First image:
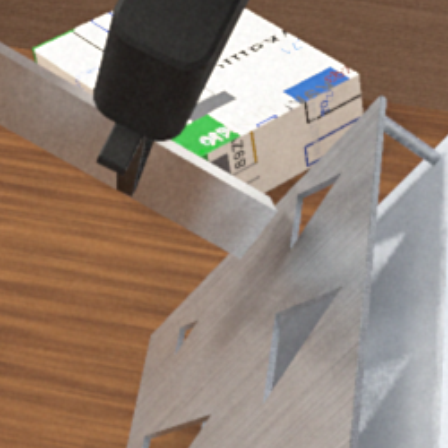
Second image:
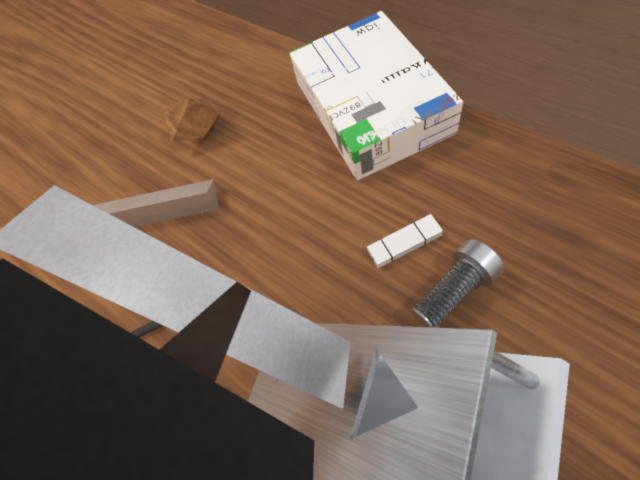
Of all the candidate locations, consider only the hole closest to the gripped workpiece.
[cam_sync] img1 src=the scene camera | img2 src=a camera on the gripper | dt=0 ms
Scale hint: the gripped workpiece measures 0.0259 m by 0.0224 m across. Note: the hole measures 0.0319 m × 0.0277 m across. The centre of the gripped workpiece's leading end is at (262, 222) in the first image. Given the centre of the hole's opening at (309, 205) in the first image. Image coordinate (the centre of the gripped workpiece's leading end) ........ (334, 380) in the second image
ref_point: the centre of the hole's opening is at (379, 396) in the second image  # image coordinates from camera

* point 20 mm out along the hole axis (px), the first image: (262, 175)
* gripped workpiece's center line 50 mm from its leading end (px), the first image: (134, 149)
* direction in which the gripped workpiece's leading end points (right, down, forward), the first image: [0.81, 0.46, 0.35]
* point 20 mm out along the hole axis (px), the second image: (332, 377)
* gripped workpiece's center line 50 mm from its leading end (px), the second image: (210, 320)
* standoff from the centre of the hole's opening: 0.8 cm
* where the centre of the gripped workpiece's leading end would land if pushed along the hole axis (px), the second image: (351, 387)
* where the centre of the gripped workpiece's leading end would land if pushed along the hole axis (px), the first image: (281, 234)
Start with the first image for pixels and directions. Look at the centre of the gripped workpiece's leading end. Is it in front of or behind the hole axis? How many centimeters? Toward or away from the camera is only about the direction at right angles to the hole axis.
behind, 1.0 cm
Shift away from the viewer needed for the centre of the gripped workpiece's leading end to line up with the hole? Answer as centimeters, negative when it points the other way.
-1.0
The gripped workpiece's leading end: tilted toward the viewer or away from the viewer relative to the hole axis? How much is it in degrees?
toward, 6°
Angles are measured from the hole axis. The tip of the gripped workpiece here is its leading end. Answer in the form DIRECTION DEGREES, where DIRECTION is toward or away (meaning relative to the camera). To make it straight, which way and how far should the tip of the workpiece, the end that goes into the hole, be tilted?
away 6
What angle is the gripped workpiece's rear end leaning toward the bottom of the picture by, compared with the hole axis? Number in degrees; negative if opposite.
3
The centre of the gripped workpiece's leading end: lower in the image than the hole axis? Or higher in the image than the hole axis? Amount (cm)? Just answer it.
lower, 1.4 cm
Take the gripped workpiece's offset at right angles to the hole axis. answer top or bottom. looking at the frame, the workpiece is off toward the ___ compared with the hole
bottom
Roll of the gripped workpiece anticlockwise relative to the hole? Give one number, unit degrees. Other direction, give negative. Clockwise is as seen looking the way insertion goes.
-32
